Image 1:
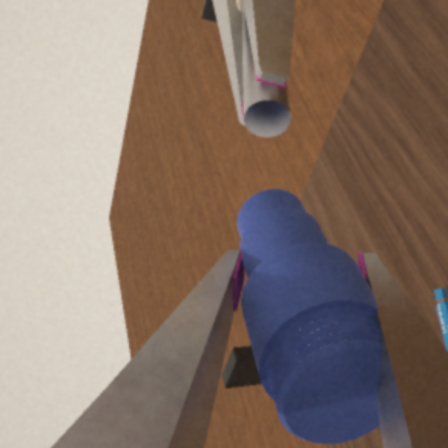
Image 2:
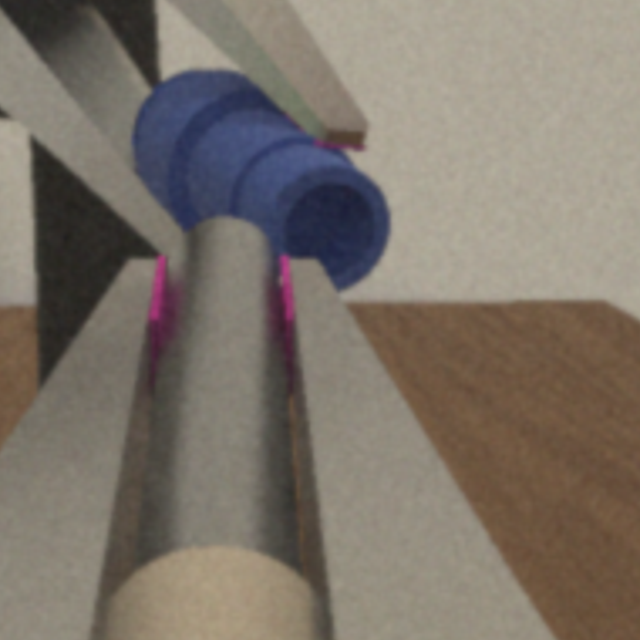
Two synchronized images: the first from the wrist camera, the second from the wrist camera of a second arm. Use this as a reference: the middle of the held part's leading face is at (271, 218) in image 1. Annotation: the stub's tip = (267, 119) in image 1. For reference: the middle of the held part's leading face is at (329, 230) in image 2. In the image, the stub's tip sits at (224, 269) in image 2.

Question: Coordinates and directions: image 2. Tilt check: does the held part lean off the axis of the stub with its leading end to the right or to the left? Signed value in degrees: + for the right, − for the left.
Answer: 18
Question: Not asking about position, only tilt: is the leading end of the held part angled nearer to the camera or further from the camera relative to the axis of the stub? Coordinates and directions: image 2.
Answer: Nearer
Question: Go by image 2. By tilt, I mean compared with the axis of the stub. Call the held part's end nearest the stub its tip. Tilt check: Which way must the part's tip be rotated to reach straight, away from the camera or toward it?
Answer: The tip must be rotated 3° away from the camera.
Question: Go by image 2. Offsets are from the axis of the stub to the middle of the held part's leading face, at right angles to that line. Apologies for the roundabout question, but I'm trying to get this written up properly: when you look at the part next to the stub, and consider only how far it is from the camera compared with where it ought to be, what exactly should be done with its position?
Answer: Move it closer to the camera
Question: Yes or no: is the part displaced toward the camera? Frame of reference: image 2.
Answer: No
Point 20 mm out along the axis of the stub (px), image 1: (270, 171)
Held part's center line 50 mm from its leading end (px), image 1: (329, 359)
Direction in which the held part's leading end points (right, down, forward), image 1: [-0.25, -0.45, 0.86]
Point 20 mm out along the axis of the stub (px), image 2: (225, 206)
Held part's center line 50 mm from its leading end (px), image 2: (213, 146)
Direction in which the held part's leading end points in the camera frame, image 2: [0.30, 0.15, -0.94]
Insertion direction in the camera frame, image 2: [0.00, 0.24, -0.97]
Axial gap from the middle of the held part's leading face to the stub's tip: 22.1 mm
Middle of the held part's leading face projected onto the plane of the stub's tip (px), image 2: (343, 303)
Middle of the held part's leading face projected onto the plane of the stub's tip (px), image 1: (267, 159)
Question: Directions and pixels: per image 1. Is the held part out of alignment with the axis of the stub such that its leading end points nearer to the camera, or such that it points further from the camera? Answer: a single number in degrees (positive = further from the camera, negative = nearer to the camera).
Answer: 15
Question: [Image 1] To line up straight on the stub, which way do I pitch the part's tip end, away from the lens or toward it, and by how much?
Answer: Toward the lens, 15°
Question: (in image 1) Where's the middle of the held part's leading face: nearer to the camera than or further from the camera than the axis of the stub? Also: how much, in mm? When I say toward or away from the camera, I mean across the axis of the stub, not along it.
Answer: Further, 13.4 mm
